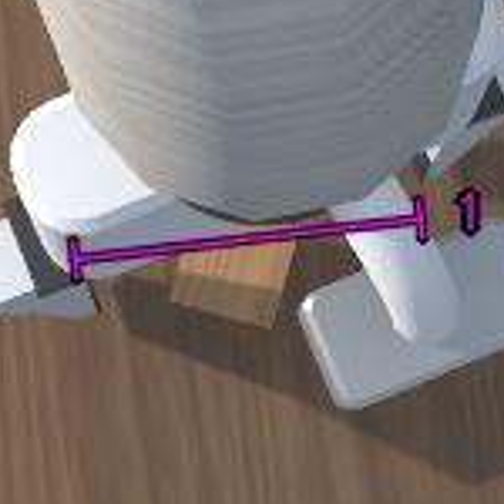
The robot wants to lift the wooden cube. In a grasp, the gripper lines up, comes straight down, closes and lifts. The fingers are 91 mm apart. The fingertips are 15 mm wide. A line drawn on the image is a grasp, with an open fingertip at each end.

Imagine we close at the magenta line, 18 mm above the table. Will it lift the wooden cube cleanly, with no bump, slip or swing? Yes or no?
Yes
